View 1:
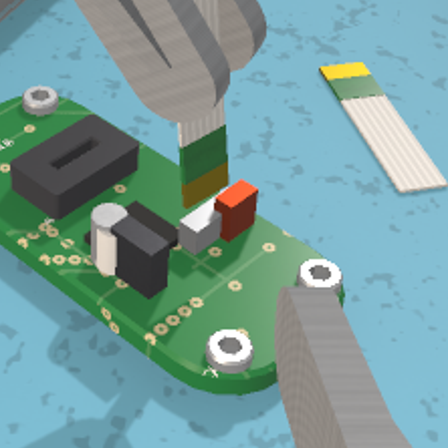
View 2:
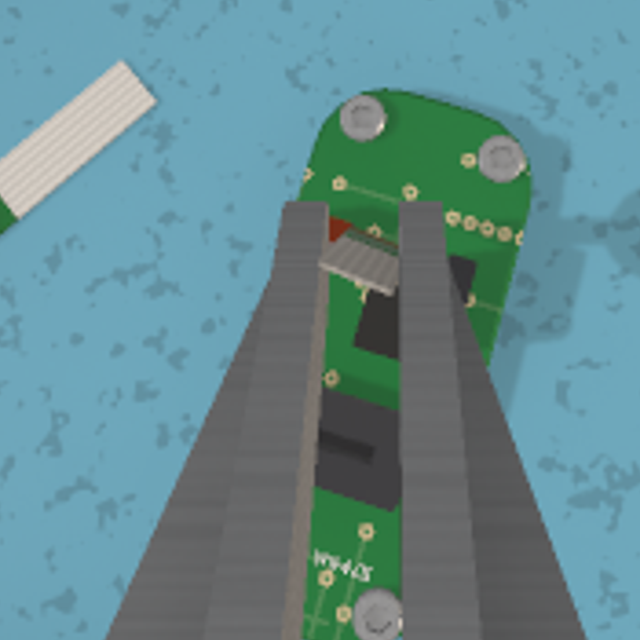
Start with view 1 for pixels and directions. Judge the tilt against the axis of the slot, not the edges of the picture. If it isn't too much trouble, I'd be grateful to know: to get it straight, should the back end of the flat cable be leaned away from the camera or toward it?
Toward
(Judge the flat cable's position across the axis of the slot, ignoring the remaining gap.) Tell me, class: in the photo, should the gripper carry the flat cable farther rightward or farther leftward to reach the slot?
It should carry it farther leftward.
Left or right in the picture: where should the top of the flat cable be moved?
Right
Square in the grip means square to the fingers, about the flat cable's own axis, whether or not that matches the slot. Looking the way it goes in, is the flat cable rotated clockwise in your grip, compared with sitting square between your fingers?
Yes
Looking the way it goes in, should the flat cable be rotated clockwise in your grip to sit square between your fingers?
No
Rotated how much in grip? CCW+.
-21°
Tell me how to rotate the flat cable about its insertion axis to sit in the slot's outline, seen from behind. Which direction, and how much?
Counterclockwise, 5 degrees
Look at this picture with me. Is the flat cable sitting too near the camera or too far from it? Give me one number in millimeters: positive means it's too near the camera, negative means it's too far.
+15 mm
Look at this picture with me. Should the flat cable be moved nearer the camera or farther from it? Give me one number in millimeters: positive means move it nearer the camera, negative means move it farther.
-15 mm
